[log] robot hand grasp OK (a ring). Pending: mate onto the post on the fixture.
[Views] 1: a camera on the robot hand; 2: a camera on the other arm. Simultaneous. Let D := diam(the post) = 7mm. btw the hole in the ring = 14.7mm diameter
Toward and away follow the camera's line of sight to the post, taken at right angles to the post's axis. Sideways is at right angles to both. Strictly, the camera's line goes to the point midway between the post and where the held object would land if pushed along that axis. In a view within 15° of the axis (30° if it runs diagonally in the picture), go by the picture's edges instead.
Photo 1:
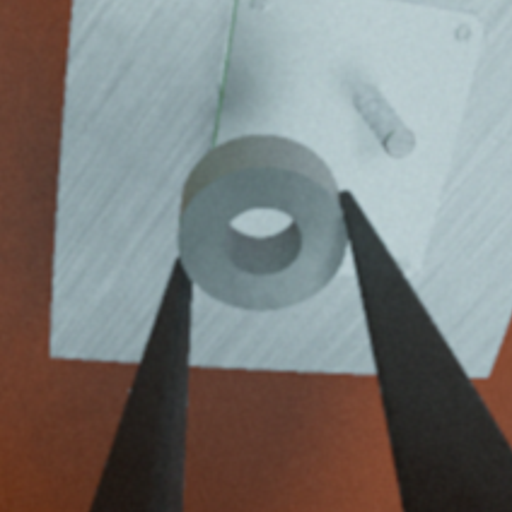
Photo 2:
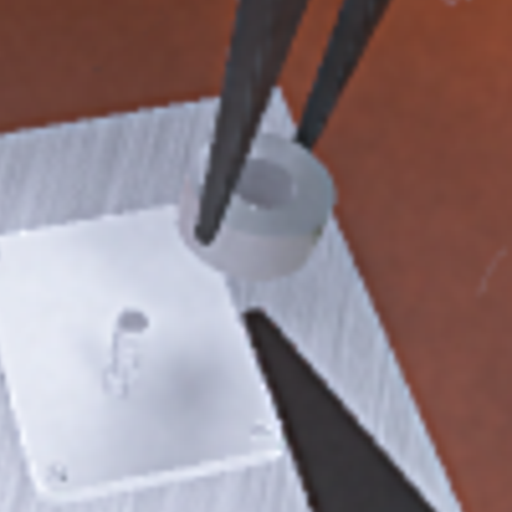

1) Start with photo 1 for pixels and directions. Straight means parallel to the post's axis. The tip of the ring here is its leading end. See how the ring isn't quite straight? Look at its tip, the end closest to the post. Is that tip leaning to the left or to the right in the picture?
Right
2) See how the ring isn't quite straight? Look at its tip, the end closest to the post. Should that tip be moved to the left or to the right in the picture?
Left
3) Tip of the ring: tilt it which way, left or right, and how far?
7.1° to the left
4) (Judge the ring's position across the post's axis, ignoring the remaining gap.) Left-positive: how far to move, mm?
-31 mm
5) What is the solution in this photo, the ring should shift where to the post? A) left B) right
B
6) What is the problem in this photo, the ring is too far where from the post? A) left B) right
A
